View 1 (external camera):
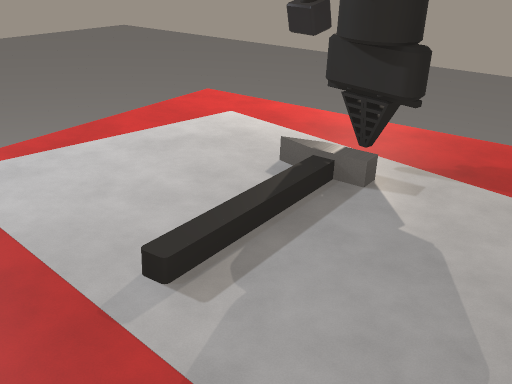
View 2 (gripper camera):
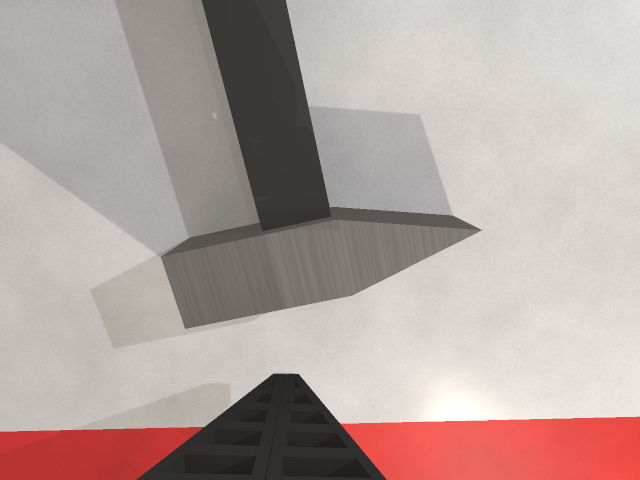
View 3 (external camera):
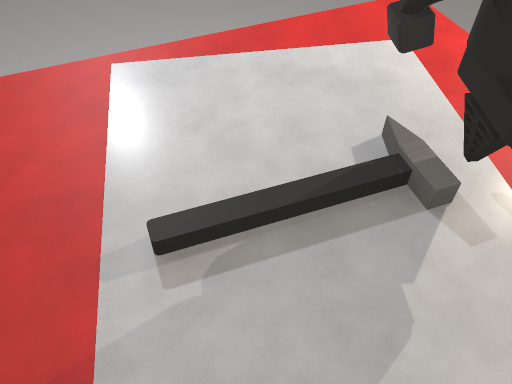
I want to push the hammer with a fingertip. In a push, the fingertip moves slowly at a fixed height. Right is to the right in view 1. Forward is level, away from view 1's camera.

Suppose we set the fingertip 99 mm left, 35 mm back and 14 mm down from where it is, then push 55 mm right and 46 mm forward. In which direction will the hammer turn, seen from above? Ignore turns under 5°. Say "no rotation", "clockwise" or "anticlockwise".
clockwise
